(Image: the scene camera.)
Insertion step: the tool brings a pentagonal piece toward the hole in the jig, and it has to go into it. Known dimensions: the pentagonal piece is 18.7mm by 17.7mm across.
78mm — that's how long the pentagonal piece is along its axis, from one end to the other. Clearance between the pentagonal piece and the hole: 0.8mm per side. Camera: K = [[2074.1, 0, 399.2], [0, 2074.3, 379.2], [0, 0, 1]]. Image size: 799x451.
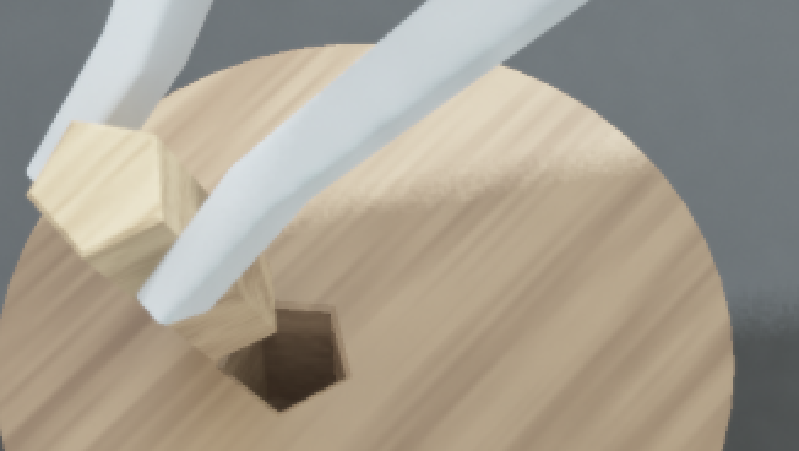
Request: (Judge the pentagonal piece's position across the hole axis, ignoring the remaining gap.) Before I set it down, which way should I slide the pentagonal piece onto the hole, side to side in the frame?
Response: Right
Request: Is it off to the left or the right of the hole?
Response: left
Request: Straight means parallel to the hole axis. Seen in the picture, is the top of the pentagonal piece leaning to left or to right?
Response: left
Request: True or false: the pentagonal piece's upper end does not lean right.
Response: true
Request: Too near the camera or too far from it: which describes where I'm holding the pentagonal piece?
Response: Too far from it.
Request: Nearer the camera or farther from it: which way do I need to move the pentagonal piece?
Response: Nearer the camera.
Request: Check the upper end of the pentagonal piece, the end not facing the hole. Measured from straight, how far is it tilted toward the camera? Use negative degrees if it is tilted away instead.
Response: 16°
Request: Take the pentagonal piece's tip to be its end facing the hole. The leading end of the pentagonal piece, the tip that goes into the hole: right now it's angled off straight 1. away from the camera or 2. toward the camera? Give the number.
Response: 1
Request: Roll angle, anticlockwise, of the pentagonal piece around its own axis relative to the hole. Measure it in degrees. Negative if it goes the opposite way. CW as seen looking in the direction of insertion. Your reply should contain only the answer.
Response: -8
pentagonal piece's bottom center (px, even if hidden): [227, 304]
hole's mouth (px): [286, 352]
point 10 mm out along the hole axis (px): [282, 324]
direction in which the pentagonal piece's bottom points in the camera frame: [0.13, 0.16, 0.98]
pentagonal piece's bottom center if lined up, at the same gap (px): [283, 332]
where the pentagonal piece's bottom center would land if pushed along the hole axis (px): [231, 324]
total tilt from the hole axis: 19°
